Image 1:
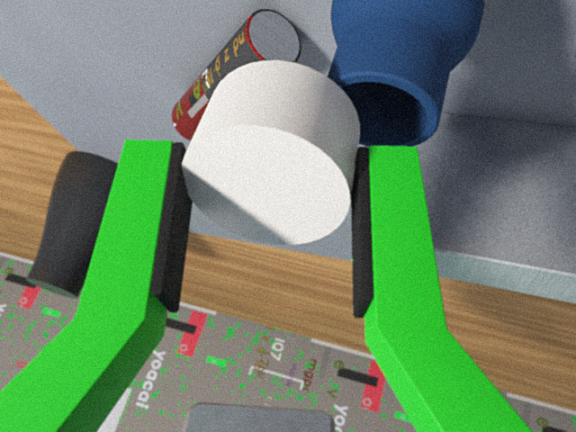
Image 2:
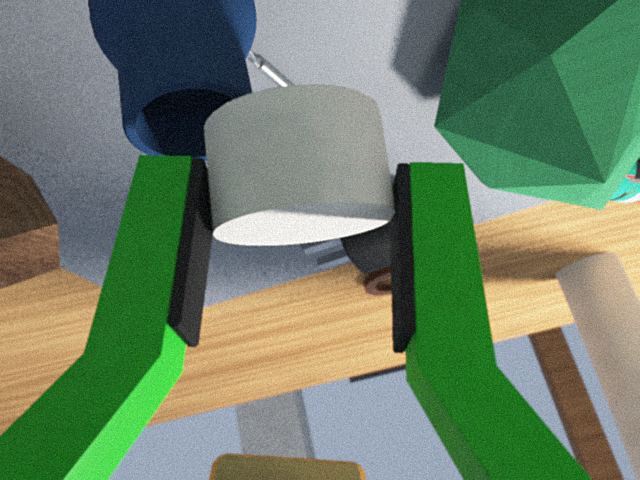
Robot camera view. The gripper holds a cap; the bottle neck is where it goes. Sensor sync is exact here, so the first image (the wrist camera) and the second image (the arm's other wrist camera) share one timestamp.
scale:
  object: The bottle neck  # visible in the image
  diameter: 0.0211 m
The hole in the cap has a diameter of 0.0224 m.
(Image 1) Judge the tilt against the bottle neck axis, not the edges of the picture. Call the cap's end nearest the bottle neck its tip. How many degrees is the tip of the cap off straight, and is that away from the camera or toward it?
16°, away from the camera
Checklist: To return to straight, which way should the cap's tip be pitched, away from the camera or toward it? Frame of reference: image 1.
The tip should be pitched 16° toward the camera.
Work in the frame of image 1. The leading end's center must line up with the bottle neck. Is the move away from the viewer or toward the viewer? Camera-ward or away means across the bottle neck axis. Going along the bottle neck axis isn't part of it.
toward
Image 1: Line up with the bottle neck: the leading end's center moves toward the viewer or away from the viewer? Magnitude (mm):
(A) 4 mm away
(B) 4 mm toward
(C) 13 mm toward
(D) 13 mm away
B
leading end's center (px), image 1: (284, 126)
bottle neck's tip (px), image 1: (377, 115)
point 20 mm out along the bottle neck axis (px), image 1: (350, 215)
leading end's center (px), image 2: (293, 123)
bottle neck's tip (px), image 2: (192, 126)
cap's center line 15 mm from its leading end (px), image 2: (304, 217)
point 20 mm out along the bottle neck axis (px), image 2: (209, 236)
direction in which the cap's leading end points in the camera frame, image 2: [-0.12, -0.98, 0.17]
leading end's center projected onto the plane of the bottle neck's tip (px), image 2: (287, 98)
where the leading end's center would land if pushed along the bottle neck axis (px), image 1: (292, 104)
